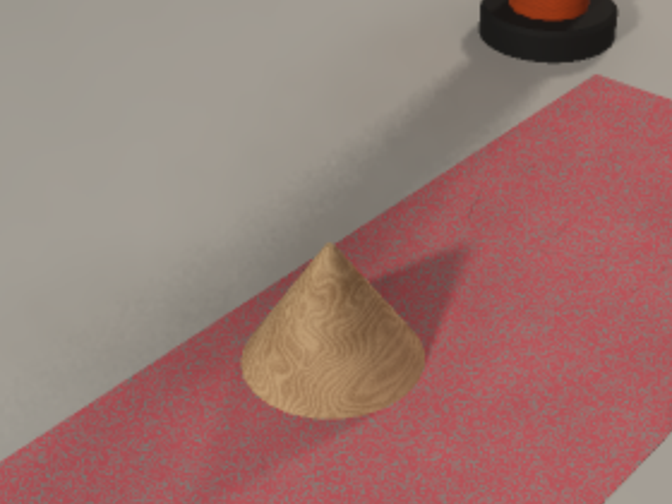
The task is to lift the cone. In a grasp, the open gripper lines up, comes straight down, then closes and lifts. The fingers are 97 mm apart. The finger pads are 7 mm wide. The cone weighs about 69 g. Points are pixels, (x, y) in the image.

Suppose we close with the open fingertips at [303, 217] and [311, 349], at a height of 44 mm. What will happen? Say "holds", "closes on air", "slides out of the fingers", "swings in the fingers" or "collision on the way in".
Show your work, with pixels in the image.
Way in: clear.
The fingers overlap it by 9 mm from their tips.
They meet a corner or a slope.
That's too steep for friction to hold.
Answer: slides out of the fingers
